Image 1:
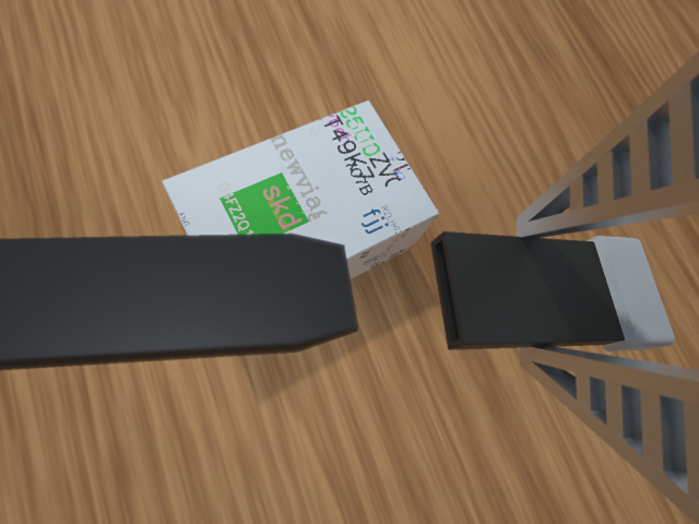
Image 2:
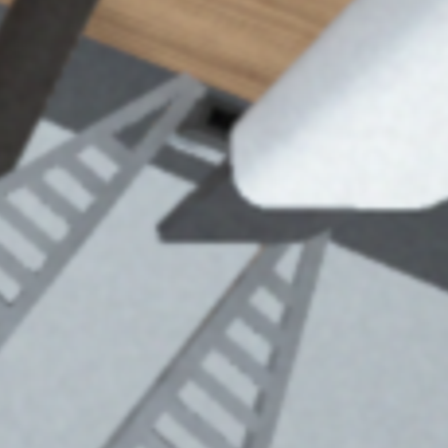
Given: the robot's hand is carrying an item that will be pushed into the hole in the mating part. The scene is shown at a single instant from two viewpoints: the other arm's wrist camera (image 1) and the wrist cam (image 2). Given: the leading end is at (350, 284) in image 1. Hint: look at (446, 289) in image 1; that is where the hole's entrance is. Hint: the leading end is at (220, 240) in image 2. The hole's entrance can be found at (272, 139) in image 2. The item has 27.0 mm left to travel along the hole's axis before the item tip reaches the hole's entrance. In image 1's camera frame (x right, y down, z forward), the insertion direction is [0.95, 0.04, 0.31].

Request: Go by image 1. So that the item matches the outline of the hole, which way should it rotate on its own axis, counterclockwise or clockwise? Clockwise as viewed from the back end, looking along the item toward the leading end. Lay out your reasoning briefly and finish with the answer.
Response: Across its leading end, its midline runs from (344, 247) to (357, 329)
Matched to the hole, that would run from (346, 236) to (355, 337)
So it's rolled about 22° counterclockwise
=> clockwise
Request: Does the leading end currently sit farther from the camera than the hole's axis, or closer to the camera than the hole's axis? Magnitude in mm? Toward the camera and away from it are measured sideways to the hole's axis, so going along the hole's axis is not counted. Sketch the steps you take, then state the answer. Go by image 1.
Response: Leading end at (350, 284), hole at (446, 289)
Gap along the axis ≈ 27.0 mm
Pushed straight in, it lands at (505, 287)
Its miss has a component of 58.5 px closer to the camera
Scale that way ≈ 3.18 px/mm
Offset = 58.5 / 3.18 = 18.4 mm
=> 18.4 mm closer
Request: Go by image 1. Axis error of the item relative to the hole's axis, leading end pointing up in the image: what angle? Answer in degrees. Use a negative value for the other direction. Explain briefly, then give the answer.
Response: Leading end at (350, 284)
30 mm back along its center line: (129, 293)
If it were straight, that would be at (118, 279)
The difference has a component of 13.5 px down in the image
At about 7.8 px/mm, that's 13.5 / 7.8 = 1.7 mm
Its back end leans asin(1.7 / 30) = 3° that way, so its leading end points up in the image
=> 3
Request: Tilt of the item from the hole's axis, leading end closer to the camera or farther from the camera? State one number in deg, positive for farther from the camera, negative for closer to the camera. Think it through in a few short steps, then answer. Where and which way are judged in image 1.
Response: If it were straight, the item would be seen about 72° from end-on
It's seen about 81° from end-on
Its back end leans 81 - 72 = 9° farther from the camera, so its leading end points closer to the camera
=> -9
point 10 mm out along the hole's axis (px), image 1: (402, 288)
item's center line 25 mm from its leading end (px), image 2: (254, 216)
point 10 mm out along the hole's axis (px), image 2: (281, 139)
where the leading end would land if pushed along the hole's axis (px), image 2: (201, 231)
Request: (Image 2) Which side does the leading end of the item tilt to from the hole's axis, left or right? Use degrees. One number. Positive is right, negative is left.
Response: -4
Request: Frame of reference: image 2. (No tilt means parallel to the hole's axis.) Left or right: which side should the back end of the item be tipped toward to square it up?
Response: Left
